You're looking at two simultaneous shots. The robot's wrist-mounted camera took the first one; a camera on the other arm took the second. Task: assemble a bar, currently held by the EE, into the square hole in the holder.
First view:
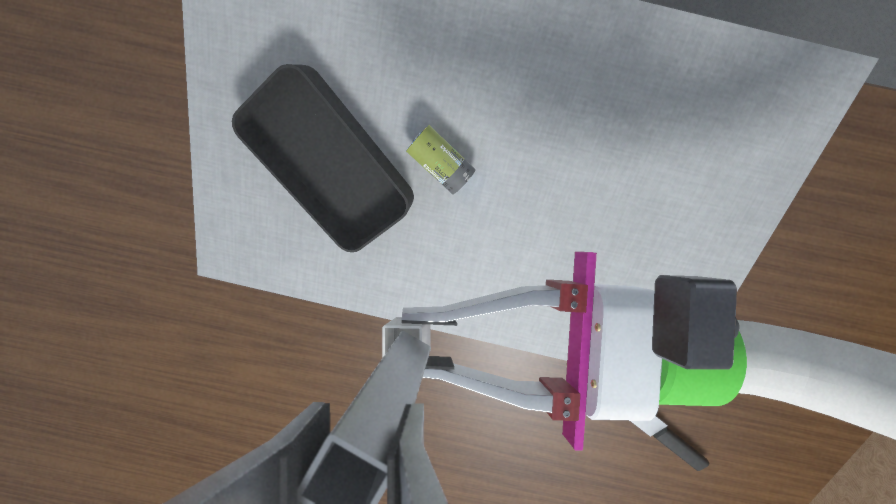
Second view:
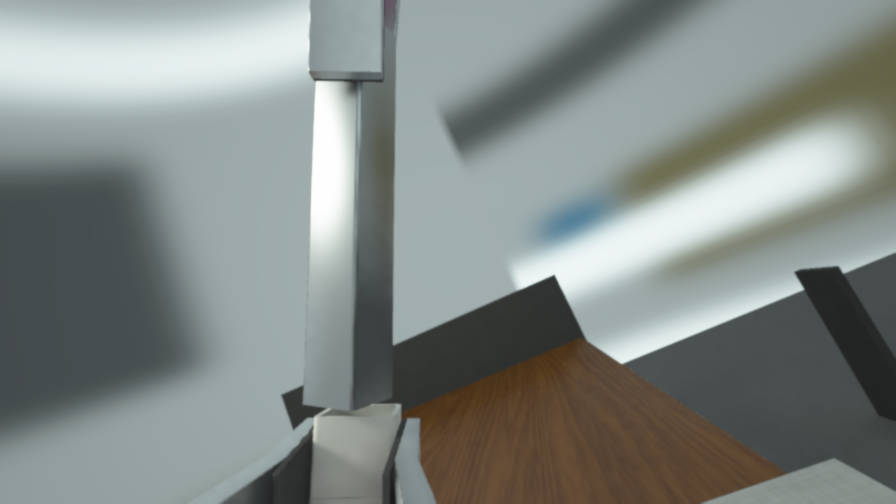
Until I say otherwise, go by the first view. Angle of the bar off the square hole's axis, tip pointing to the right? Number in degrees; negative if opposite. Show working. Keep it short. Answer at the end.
Tip at (408, 353)
50 mm back along its center line: (393, 383)
If it were straight, that would be at (383, 383)
The difference has a component of 10.2 px to the right
At about 2.16 px/mm, that's 10.2 / 2.16 = 4.7 mm
Its tail end leans asin(4.7 / 50) = 5° that way, so its tip points to the left
So: -5
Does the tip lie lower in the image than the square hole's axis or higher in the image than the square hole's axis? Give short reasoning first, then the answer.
Tip at (408, 353), square hole at (402, 345)
Gap along the axis ≈ 3.6 mm
Pushed straight in, it lands at (409, 351)
Its miss has a component of 5.5 px toward the bottom of the picture
Scale that way ≈ 1.7 px/mm
Offset = 5.5 / 1.7 = 3.2 mm
So: lower
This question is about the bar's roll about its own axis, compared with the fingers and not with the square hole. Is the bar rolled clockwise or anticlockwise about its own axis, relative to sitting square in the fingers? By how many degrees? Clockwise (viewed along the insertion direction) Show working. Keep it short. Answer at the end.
Across its tip, its midline runs from (393, 344) to (423, 362)
Square in the fingers, that would run from (391, 353) to (425, 353)
So it's rolled about 30° clockwise
So: 30° clockwise
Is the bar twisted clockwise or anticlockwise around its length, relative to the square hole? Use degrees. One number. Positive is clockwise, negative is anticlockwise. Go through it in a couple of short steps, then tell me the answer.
Across its tip, its midline runs from (393, 344) to (423, 362)
Matched to the square hole, that would run from (391, 353) to (425, 353)
So it's rolled about 30° clockwise
So: 30
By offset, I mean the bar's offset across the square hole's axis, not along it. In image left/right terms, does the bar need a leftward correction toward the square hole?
Yes
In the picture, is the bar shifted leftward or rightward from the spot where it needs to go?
It's shifted rightward.
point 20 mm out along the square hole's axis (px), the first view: (393, 355)
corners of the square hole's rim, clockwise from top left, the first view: (384, 327), (419, 328), (419, 364), (385, 363)
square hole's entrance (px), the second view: (361, 410)
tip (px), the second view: (348, 400)
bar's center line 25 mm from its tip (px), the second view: (350, 318)
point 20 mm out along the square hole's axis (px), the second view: (363, 345)
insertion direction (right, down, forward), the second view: [0.01, 0.97, -0.23]
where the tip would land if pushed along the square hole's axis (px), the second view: (348, 412)
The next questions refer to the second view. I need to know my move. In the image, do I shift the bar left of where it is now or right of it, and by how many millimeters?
Right of it, 4.0 mm
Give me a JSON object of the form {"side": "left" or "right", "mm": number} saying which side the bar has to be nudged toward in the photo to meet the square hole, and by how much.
{"side": "right", "mm": 4.0}
